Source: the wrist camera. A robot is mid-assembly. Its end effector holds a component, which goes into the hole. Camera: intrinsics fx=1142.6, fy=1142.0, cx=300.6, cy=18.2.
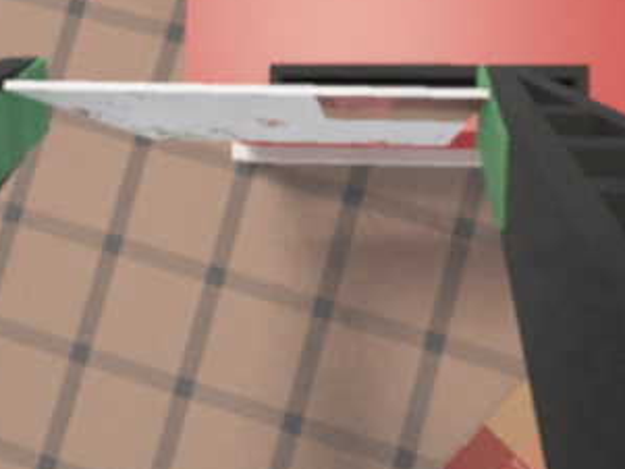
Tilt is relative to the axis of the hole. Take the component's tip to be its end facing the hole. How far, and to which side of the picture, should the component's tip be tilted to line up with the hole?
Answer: 5° to the right

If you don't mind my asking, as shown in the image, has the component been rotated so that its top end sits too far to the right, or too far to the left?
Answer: Its top end sits 5° too far to the right.

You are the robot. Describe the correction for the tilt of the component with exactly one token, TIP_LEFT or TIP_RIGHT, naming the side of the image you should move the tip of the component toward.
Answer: TIP_RIGHT

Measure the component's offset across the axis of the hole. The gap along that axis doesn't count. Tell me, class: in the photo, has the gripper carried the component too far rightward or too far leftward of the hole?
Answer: It has carried it too far leftward.

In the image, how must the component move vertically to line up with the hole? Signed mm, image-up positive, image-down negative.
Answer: +11.0 mm

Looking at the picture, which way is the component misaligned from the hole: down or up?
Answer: Down
